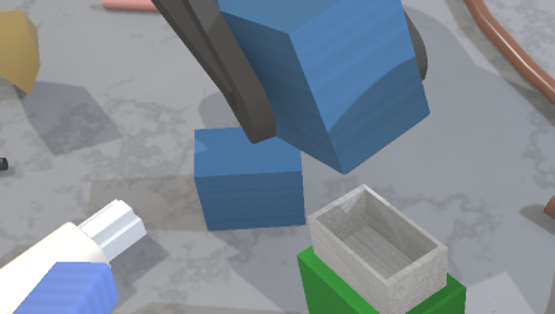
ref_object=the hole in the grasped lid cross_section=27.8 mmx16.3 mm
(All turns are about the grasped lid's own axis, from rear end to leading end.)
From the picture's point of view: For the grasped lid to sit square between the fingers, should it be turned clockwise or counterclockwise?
clockwise
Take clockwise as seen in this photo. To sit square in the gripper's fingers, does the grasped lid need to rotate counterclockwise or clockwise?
clockwise
